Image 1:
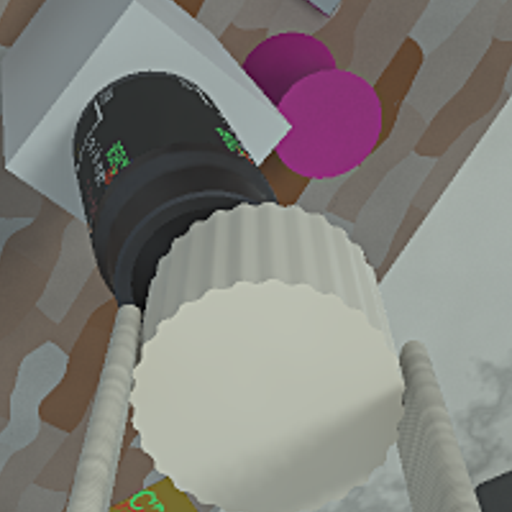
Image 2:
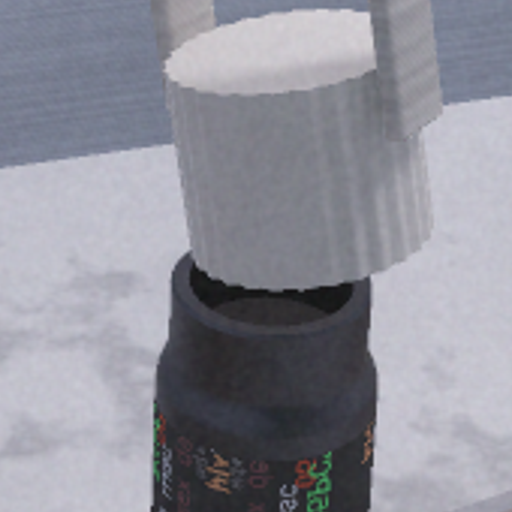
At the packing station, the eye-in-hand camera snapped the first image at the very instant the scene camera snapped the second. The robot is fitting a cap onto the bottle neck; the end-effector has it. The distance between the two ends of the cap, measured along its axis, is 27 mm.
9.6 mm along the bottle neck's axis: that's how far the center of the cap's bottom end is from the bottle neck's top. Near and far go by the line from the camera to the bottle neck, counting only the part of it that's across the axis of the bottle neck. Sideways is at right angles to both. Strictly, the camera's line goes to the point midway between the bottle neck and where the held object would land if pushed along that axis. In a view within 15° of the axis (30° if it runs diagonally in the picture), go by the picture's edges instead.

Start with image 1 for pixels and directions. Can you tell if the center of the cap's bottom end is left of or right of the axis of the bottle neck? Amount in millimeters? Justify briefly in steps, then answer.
Leading end at [262, 311], bottle neck at [206, 279]
Gap along the axis ≈ 9.6 mm
Pushed straight on, it lands at [248, 282]
Its miss has a component of 36.2 px right
Scale that way ≈ 6.58 px/mm
Offset = 36.2 / 6.58 = 5.5 mm
Answer: 5.5 mm right
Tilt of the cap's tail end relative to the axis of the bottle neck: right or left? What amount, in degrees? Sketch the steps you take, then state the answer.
Leading end at [262, 311]
20 mm back along its center line: [264, 377]
If it were straight, that would be at [298, 381]
The difference has a component of 28.8 px left
At about 7.84 px/mm, that's 28.8 / 7.84 = 3.7 mm
Its tail end leans asin(3.7 / 20) = 11° that way, so its leading end points right
Answer: 11 degrees left
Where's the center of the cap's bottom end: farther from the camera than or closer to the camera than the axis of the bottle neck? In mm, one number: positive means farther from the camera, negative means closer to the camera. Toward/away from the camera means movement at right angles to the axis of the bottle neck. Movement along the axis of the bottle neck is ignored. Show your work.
Image 1: leading end at [262, 311], bottle neck at [206, 279]
Image 2: leading end at [312, 236], bottle neck at [271, 279]
Let g be the gap along the axis, d the offset away from image 1's camera, and s the offset to the right in image 1
s ≈ 5.5 mm
In image 1 it looks 7.4 mm out along the axis: 0.46 g + 0.89 d - 0.03 s = 7.4
In image 2 it looks 6.1 mm out along the axis: 0.85 g - 0.53 d - 0.03 s = 6.1
Solving: g = 9.6 mm, d = 3.5 mm
Answer: 3.5
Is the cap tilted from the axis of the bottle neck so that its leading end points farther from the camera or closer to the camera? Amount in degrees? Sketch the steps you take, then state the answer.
Leading end at [262, 311]
20 mm back along its center line: [264, 377]
If it were straight, that would be at [298, 381]
The difference has a component of 15.3 px closer to the camera
At about 6.52 px/mm, that's 15.3 / 6.52 = 2.3 mm
Its tail end leans asin(2.3 / 20) = 7° that way, so its leading end points farther from the camera
Answer: 7 degrees farther
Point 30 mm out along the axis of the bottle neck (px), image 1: [249, 379]
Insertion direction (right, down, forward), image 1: [-0.12, -0.45, 0.89]
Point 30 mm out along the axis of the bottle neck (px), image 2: [281, 88]
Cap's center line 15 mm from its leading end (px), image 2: [298, 133]
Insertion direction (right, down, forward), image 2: [-0.04, 0.93, 0.36]
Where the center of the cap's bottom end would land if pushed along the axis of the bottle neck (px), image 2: [309, 296]
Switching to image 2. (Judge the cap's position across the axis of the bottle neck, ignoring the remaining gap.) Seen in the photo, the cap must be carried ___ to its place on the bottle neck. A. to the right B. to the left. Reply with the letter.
B
